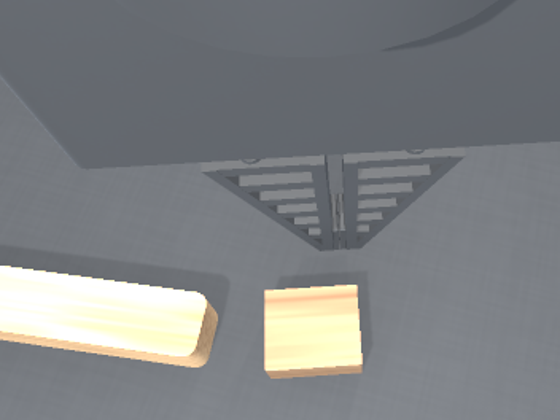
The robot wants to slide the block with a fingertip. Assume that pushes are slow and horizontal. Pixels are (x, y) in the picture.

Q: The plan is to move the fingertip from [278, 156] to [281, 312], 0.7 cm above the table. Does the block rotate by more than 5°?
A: Yes
